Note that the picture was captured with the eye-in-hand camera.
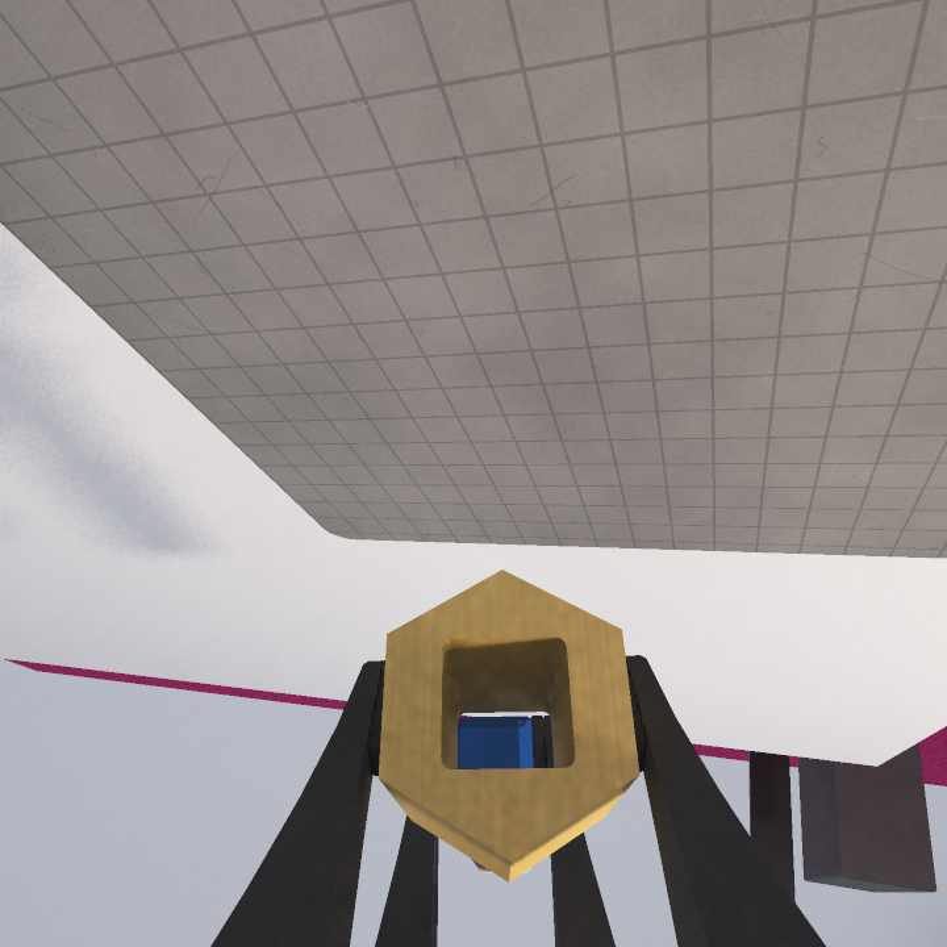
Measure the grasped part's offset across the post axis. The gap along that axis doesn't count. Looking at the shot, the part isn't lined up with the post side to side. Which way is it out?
Right
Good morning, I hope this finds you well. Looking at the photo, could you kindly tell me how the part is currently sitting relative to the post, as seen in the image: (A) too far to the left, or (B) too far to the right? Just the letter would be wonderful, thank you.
B
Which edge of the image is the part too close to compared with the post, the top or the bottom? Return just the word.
bottom
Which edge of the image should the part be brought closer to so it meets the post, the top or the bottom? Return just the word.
top
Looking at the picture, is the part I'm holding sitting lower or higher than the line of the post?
lower
